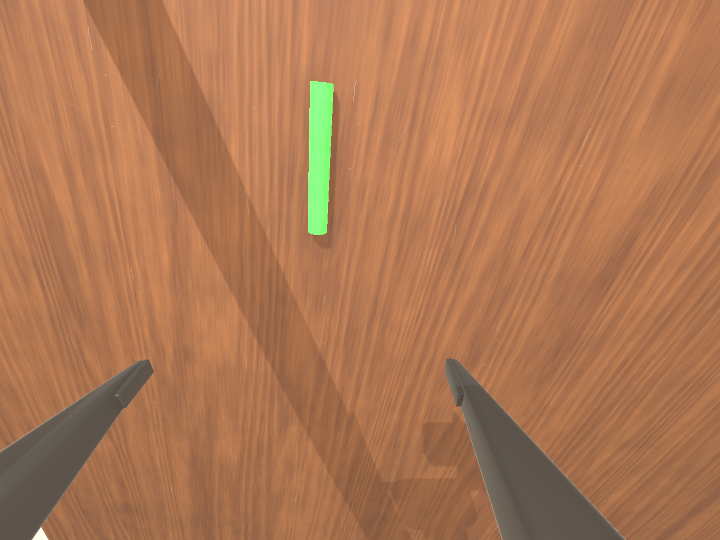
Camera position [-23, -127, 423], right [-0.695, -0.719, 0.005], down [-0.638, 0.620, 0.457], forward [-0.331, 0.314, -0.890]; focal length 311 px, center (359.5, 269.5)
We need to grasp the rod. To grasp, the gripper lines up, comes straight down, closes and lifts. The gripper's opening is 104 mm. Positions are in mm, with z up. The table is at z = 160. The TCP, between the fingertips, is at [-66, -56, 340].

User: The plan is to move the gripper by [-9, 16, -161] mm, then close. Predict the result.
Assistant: The fingers miss it, and close on air.
